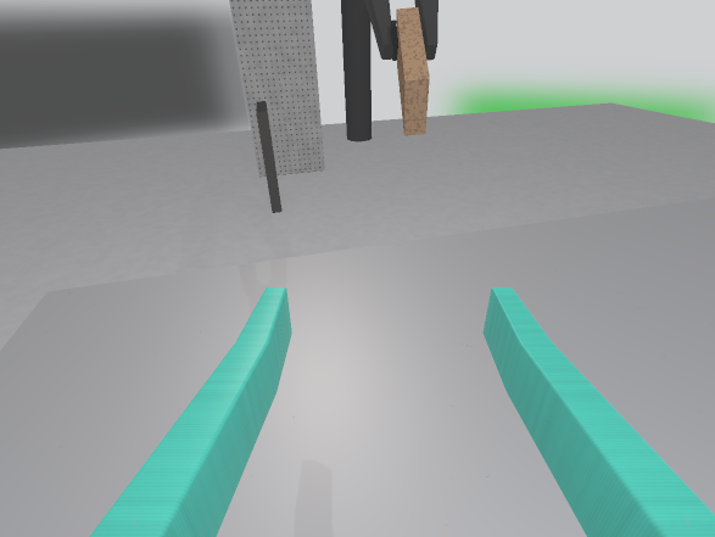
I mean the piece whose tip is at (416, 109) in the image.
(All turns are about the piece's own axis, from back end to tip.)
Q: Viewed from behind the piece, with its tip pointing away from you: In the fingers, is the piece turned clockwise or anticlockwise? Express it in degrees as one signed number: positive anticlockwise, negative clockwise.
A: -6
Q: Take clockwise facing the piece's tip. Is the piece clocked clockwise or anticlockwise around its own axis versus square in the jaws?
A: Anticlockwise
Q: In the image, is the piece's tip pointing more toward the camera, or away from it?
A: Toward
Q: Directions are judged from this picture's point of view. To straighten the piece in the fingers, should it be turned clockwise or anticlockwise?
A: Clockwise
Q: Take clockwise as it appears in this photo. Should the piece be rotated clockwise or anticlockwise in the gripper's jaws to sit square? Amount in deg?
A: 6° clockwise
